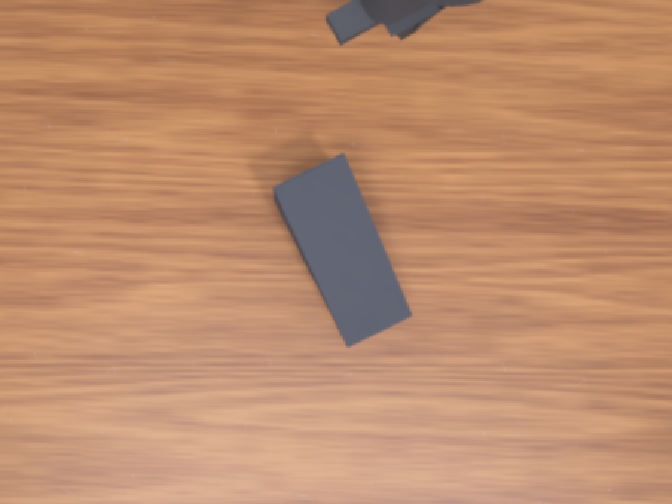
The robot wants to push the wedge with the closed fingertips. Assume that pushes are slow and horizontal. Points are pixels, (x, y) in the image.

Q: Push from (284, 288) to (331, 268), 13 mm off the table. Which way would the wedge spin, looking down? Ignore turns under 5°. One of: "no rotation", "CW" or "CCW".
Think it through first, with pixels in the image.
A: In the image, it goes mostly right.
The center of mass is at (333, 233).
The push's line passes below the center of mass.
Pushing right, below the center of mass, turns it counterclockwise.
Answer: CCW
